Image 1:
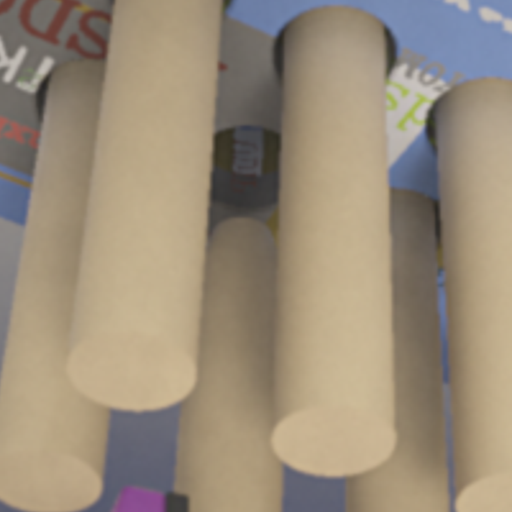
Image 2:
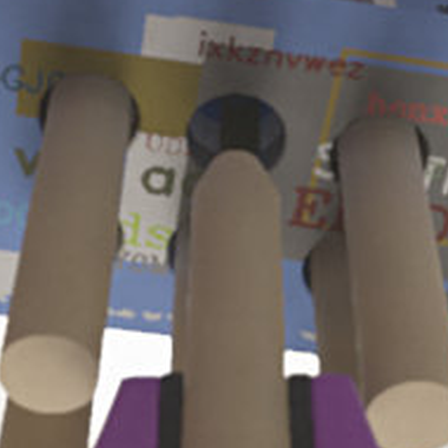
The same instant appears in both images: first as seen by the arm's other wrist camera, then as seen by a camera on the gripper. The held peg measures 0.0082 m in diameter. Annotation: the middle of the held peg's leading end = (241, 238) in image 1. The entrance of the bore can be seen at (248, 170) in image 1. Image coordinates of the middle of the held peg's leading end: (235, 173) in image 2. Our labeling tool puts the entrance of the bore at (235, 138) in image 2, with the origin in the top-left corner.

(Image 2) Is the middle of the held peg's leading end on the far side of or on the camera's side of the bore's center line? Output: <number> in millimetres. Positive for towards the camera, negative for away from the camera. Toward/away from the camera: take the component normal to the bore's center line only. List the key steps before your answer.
Image 2: tip at (235, 173), bore at (235, 138)
Image 1: tip at (241, 238), bore at (248, 170)
Let g be the gap along the axis, d the offset away from image 2's camera, and s the offset to the right in image 2
s ≈ 0.0 mm
In image 2 it looks 3.3 mm out along the axis: 0.54 g + 0.84 d = 3.3
In image 1 it looks 5.7 mm out along the axis: 0.71 g - 0.68 d - 0.21 s = 5.7
Solving: g = 7.3 mm, d = -0.8 mm
Answer: 0.8

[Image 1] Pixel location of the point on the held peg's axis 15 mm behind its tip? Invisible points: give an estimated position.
(234, 377)

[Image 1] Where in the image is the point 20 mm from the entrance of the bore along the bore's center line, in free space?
(239, 348)

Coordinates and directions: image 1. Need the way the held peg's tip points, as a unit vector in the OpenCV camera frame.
[0.04, -0.81, 0.59]

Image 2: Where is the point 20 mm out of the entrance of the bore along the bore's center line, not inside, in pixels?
(235, 259)

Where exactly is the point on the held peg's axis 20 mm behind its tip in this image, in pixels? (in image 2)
(235, 305)

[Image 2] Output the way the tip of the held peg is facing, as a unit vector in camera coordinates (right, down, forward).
[0.00, -0.62, 0.78]

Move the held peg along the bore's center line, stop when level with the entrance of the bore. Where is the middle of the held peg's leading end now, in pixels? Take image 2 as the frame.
(235, 132)

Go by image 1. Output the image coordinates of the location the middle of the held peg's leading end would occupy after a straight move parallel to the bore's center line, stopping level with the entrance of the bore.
(245, 176)

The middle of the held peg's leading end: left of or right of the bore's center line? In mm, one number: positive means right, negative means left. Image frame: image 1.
-0.3
